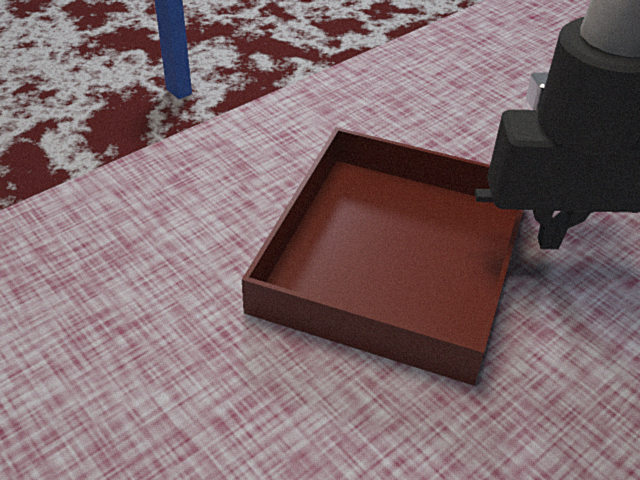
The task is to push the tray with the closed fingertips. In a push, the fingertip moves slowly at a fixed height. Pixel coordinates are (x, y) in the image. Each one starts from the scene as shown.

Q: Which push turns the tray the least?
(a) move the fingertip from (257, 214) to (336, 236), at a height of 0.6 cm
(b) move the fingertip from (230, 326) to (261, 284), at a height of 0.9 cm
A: (a)
